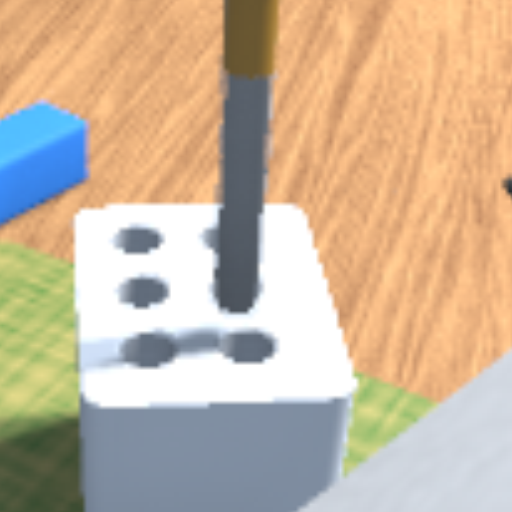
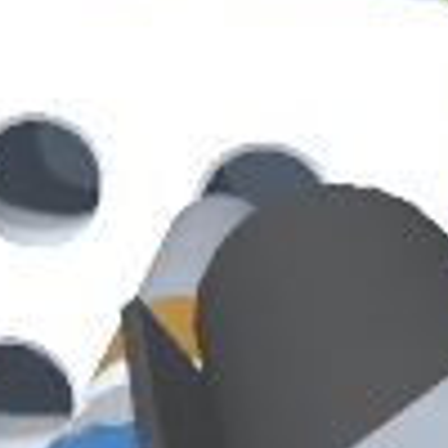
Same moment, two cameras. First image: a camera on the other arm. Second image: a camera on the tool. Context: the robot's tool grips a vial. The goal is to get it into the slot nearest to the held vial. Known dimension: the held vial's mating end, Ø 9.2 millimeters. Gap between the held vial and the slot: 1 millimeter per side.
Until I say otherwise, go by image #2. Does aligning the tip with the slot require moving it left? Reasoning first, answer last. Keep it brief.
Tip at (220, 249), slot at (264, 216)
Gap along the axis ≈ 6.9 mm
Pushed straight in, it lands at (223, 237)
Its miss has a component of 40.3 px left
Scale that way ≈ 11.88 px/mm
Offset = 40.3 / 11.88 = 3.4 mm
=> no
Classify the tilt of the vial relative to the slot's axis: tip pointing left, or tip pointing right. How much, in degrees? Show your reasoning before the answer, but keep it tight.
Tip at (220, 249)
30 mm back along its center line: (200, 310)
If it were straight, that would be at (200, 310)
The difference has a component of 0.0 px left
At about 14.49 px/mm, that's 0.0 / 14.49 = 0.0 mm
Its rear end leans asin(0.0 / 30) = 0° that way
=> 0°
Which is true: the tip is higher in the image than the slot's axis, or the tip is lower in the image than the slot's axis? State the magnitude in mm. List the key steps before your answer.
Tip at (220, 249), slot at (264, 216)
Gap along the axis ≈ 6.9 mm
Pushed straight in, it lands at (223, 237)
Its miss has a component of 21.9 px down in the image
Scale that way ≈ 11.72 px/mm
Offset = 21.9 / 11.72 = 1.9 mm
=> lower, 1.9 mm
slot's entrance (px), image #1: (246, 343)
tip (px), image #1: (235, 306)
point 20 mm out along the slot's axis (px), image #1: (252, 259)
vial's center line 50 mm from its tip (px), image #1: (248, 75)
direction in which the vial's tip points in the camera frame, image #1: [0.00, 0.76, 0.64]
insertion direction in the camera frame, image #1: [0.00, 0.76, 0.64]
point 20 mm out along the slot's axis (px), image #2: (257, 249)
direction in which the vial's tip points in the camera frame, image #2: [0.13, -0.14, 0.98]
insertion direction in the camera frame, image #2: [0.13, -0.14, 0.98]
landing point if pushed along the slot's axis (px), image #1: (233, 334)
